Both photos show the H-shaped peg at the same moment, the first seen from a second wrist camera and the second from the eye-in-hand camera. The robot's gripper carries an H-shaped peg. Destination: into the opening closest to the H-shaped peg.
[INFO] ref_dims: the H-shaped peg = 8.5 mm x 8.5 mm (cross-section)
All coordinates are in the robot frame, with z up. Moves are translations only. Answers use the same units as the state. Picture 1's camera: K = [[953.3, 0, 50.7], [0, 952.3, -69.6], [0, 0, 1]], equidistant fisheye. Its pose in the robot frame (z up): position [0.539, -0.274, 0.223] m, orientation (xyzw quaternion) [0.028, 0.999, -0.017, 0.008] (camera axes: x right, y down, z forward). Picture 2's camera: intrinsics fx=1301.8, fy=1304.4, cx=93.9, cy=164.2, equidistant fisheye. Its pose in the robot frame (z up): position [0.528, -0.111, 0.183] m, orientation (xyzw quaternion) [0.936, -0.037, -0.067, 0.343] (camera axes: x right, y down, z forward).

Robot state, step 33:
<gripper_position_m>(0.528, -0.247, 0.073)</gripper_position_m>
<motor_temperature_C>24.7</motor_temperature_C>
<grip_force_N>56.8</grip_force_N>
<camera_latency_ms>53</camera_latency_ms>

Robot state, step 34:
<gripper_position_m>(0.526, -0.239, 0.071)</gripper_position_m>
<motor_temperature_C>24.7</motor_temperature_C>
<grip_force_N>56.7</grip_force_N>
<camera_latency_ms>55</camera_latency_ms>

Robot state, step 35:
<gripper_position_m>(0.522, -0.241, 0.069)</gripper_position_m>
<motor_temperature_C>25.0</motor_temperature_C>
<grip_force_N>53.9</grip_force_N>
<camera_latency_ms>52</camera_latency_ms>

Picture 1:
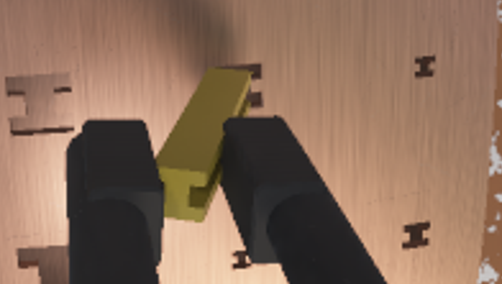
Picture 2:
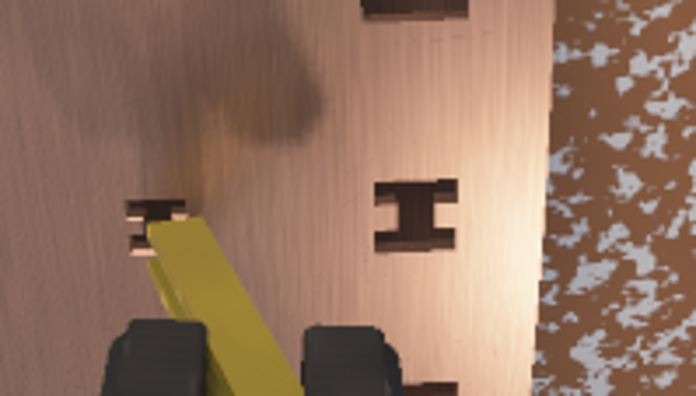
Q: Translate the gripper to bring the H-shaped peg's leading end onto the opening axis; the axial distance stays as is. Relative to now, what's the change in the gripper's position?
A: (-0.003, 0.001, 0.000)
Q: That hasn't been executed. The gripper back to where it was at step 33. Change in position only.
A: (0.006, -0.006, 0.004)
